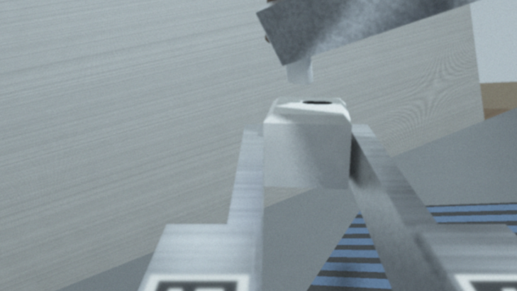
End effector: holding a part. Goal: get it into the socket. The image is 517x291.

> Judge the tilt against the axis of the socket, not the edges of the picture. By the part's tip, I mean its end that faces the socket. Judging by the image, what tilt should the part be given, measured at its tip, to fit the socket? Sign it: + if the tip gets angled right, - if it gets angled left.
-6°
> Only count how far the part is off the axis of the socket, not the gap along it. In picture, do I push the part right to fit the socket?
Yes
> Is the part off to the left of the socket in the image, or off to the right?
It's off to the left.
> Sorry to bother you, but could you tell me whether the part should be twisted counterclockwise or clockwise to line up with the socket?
Counterclockwise
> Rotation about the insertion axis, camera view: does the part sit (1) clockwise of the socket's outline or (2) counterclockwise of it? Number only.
1
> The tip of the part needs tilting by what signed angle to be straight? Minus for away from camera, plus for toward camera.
+19°
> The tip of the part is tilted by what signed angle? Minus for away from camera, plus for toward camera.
-19°
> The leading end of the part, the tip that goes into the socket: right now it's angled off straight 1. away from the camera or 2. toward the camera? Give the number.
1
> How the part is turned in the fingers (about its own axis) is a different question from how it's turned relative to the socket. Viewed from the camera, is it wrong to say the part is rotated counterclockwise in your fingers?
Yes
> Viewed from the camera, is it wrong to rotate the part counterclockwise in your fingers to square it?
No
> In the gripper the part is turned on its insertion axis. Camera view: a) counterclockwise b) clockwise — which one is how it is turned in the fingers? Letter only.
b
